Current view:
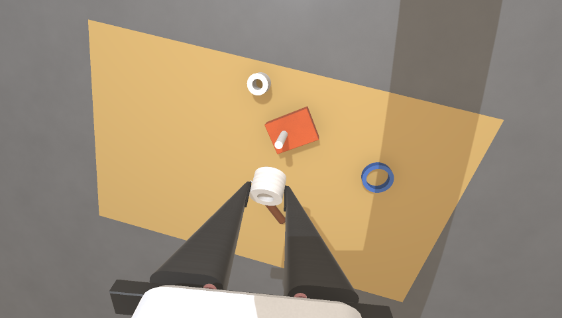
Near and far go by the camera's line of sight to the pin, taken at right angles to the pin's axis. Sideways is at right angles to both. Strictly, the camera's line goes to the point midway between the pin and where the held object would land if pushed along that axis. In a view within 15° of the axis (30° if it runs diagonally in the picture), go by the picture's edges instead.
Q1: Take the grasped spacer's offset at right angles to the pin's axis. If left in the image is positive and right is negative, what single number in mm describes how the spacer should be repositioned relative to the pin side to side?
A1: +5 mm

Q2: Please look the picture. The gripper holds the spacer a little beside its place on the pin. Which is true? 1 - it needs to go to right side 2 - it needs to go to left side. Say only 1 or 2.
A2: 2

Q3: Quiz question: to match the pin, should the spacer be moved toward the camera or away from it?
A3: Away from it

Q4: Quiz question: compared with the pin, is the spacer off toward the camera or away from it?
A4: Toward it

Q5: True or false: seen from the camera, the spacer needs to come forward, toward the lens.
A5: False

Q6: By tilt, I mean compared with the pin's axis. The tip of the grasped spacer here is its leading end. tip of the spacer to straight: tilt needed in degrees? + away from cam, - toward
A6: +31°

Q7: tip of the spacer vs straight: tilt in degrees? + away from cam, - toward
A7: -31°

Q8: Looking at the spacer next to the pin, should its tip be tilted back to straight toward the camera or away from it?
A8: Its tip should be tilted back away from the camera.
